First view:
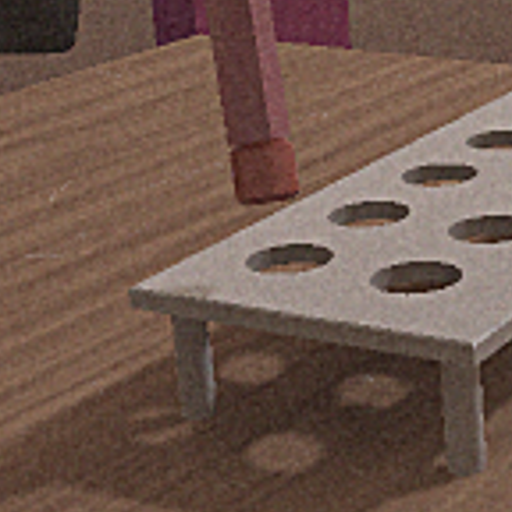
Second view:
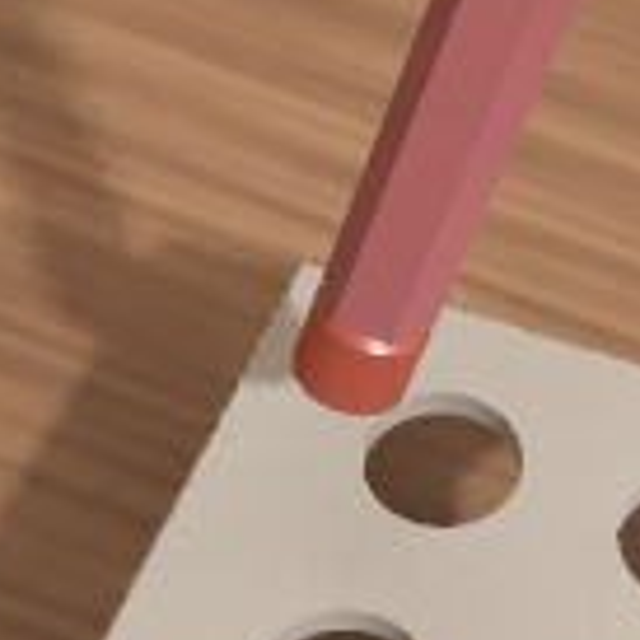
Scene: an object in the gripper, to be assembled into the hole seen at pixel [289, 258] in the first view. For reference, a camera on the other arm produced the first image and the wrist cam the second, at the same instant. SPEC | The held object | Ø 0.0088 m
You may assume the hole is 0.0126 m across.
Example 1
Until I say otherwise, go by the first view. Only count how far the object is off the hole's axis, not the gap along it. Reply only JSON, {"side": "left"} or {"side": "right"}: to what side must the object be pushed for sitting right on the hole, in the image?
{"side": "right"}
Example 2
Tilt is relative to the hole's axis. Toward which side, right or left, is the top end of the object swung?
left
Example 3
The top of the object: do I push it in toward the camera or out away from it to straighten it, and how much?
In toward the camera, 17 degrees
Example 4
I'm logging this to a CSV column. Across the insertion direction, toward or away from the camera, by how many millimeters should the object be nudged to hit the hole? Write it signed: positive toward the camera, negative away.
-7.3
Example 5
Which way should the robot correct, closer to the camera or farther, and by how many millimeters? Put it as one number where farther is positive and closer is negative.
+7.3 mm
